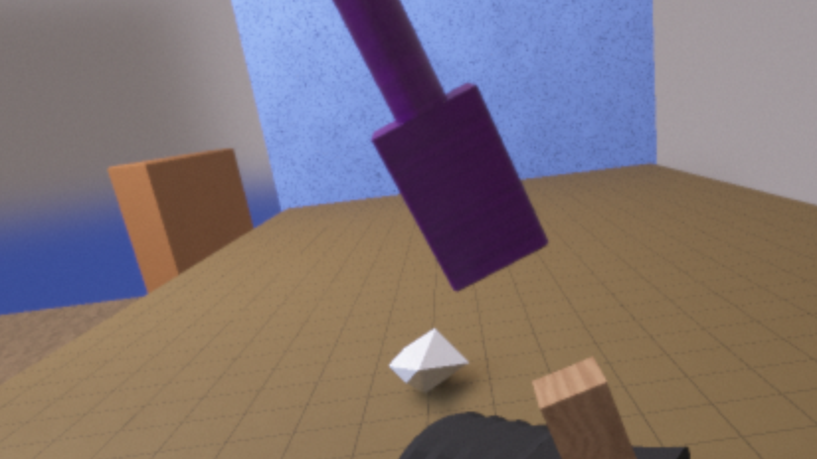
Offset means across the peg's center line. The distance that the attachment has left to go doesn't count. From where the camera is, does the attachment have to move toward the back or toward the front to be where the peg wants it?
back

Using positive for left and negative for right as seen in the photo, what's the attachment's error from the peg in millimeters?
+3 mm

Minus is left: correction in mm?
3 mm

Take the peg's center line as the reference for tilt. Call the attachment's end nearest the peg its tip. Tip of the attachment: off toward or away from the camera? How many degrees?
Away, 4°

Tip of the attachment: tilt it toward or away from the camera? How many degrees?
Toward, 4°

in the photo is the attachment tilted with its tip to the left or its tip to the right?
right

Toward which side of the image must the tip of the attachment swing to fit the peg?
Left

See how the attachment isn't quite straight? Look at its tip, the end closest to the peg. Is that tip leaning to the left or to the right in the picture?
Right
